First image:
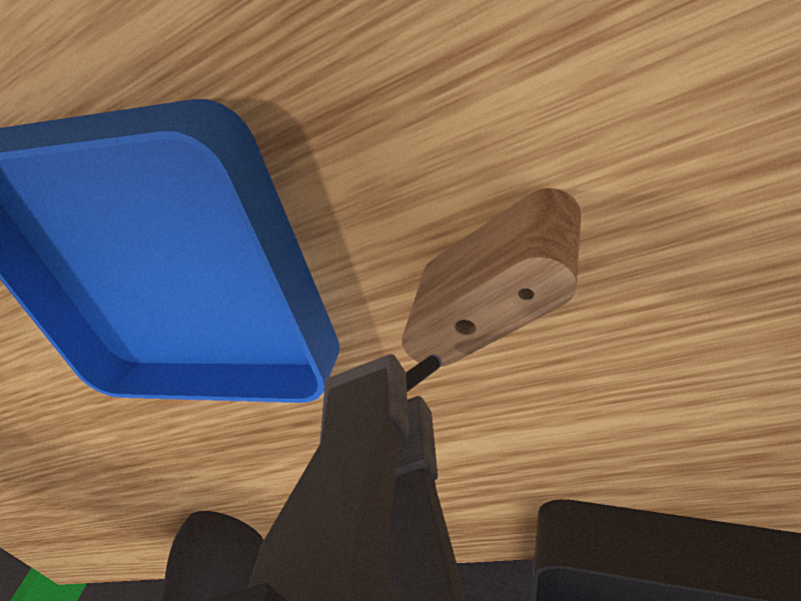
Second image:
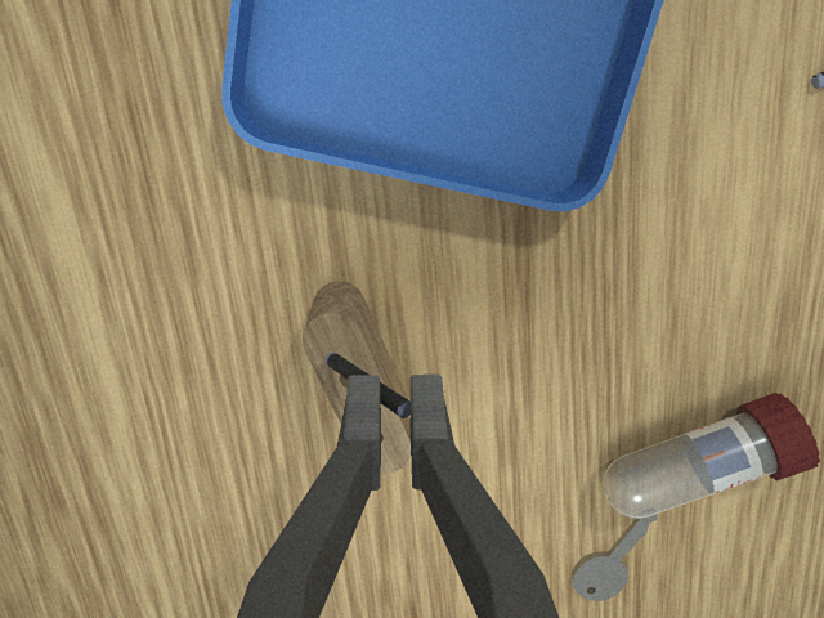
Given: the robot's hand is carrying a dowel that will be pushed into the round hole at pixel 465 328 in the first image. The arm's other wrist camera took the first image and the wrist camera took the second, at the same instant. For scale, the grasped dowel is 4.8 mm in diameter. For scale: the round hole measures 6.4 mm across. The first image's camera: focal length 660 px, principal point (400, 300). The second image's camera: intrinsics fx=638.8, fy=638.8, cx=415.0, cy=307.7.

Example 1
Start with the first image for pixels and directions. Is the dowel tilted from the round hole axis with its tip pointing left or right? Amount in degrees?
19° right

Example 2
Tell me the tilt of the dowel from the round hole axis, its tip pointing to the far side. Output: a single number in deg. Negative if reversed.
25

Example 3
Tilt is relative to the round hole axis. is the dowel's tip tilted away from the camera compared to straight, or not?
yes

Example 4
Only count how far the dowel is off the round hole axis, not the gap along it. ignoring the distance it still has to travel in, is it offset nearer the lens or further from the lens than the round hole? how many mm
further from the lens, 9.9 mm

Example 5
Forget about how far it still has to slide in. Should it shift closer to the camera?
Yes
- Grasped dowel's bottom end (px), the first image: (435, 361)
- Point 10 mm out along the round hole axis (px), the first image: (459, 352)
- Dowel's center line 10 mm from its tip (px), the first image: (421, 371)
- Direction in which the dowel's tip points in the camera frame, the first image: [0.46, -0.22, 0.86]
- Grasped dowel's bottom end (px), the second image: (331, 359)
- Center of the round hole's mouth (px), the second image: (349, 379)
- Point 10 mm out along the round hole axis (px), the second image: (347, 394)
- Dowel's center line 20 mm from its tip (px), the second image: (362, 379)
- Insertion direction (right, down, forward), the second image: [-0.04, -0.34, 0.94]
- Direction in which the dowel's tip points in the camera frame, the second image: [-0.54, -0.23, 0.81]
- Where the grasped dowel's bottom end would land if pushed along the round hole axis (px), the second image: (333, 349)
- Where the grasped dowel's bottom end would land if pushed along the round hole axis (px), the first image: (439, 344)
